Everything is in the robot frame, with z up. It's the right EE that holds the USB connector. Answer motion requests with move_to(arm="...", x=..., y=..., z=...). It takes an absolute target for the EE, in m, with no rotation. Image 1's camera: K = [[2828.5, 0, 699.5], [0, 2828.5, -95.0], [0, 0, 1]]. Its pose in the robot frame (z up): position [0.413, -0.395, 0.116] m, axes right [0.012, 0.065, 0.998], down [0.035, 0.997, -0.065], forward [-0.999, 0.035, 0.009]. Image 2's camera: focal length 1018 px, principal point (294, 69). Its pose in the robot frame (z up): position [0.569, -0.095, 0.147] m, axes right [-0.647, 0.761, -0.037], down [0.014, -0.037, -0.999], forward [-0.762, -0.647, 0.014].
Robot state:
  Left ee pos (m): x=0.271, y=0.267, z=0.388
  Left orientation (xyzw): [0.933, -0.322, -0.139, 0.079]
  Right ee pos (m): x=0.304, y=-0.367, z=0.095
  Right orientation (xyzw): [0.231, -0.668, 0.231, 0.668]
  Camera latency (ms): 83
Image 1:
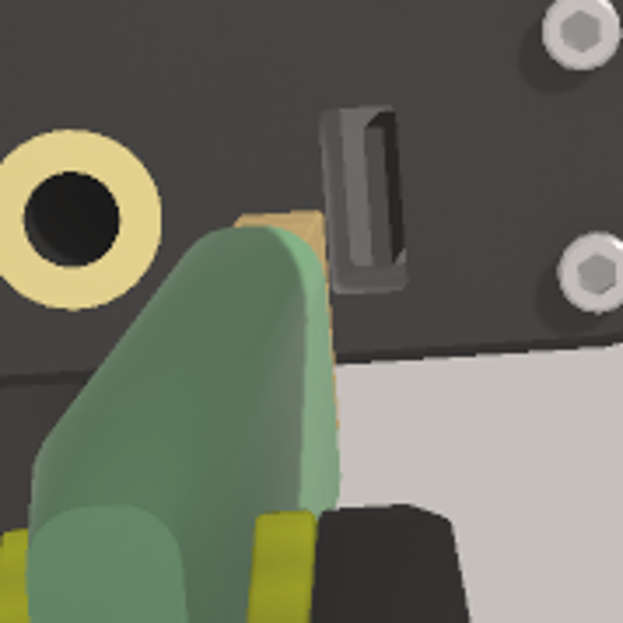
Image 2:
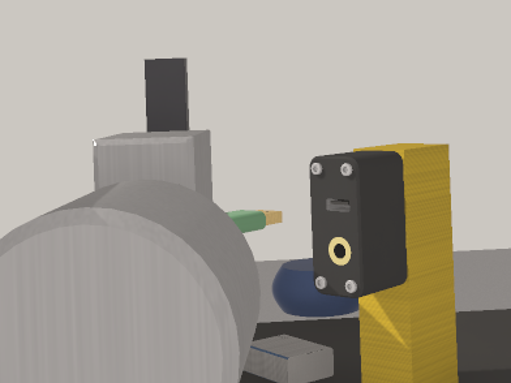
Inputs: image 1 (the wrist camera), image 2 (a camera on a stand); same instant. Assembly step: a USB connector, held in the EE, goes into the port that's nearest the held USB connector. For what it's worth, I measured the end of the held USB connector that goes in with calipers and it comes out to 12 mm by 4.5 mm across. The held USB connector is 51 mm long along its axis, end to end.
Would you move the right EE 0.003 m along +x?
move_to(arm="right", x=0.307, y=-0.367, z=0.095)
